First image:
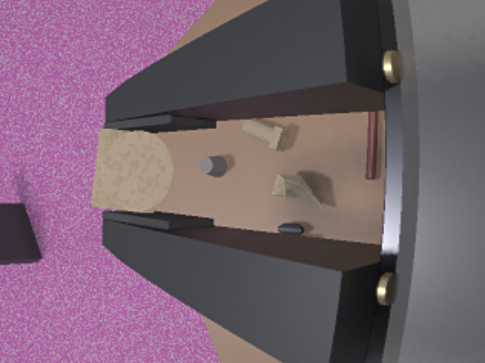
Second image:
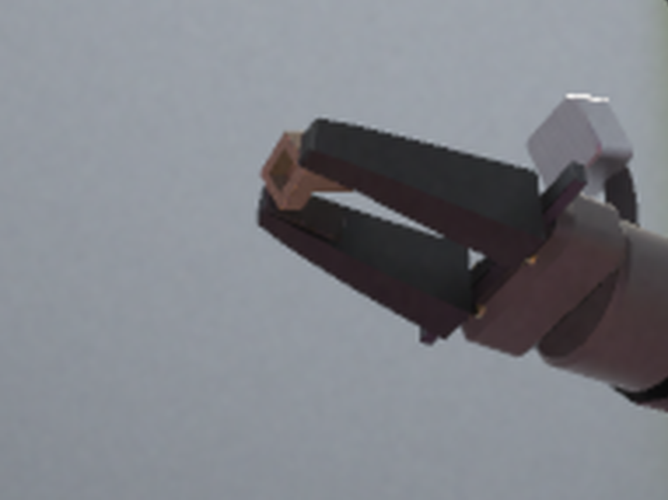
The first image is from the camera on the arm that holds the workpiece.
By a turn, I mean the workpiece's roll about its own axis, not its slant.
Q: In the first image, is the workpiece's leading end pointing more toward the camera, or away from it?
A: away
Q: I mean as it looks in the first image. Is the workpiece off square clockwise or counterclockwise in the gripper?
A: clockwise
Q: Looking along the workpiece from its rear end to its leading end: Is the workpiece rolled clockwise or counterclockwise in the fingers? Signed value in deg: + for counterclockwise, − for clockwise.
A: -6
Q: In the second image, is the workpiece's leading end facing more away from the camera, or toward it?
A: toward
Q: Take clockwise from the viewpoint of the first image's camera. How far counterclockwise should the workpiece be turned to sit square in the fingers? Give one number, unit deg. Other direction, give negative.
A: 6
